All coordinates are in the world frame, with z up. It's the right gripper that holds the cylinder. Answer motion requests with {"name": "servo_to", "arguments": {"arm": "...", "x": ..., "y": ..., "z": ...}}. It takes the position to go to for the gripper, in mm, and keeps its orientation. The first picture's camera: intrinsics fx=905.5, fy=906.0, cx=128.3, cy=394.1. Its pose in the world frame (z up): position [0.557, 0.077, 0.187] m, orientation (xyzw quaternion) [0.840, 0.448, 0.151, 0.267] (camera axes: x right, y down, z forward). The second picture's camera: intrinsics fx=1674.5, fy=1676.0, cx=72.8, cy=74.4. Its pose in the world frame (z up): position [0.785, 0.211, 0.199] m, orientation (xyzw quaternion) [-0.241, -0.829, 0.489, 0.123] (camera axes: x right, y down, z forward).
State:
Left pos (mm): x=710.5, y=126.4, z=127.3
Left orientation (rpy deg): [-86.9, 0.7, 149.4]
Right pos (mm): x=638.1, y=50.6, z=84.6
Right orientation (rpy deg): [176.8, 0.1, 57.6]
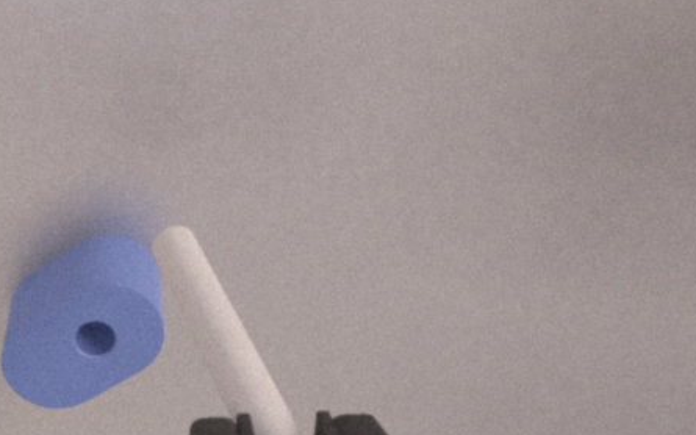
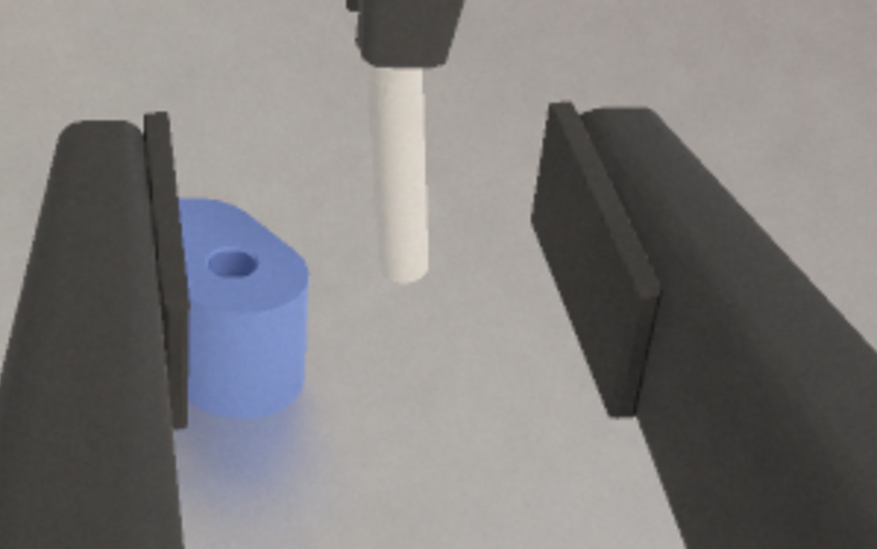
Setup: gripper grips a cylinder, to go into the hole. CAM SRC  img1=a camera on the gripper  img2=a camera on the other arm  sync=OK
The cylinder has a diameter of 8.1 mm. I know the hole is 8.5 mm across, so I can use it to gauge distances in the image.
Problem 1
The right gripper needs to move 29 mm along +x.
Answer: {"name": "servo_to", "arguments": {"arm": "right", "x": 667.1, "y": 50.6, "z": 84.6}}
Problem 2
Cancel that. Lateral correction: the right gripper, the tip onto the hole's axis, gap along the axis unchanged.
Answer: {"name": "servo_to", "arguments": {"arm": "right", "x": 652.4, "y": 22.7, "z": 84.6}}
